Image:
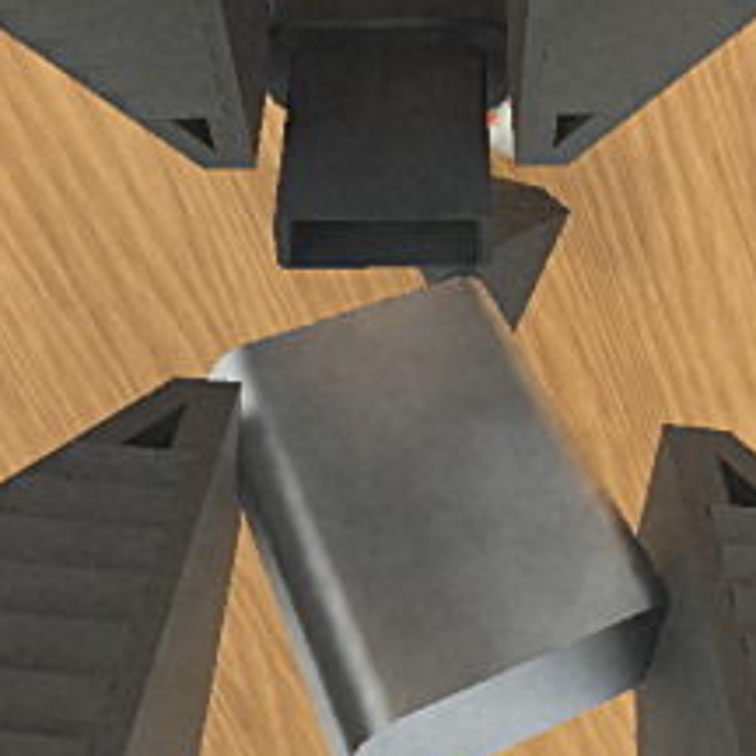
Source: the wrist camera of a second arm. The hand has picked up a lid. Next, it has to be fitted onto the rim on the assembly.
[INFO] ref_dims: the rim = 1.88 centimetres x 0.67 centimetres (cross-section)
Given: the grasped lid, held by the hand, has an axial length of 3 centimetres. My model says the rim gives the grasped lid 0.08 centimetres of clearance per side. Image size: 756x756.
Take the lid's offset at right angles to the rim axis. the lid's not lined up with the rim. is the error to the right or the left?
to the left
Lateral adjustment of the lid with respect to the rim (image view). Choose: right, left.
Right
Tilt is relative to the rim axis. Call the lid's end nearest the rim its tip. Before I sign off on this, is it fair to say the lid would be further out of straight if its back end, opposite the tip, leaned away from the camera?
No
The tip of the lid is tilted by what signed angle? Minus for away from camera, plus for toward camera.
-2°
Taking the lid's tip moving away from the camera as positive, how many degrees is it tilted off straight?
2°
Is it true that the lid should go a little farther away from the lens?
No
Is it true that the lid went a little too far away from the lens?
Yes
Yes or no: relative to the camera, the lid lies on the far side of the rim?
Yes
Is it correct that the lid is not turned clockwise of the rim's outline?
No
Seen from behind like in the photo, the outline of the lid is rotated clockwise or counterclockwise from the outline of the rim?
clockwise
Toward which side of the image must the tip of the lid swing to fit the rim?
Right
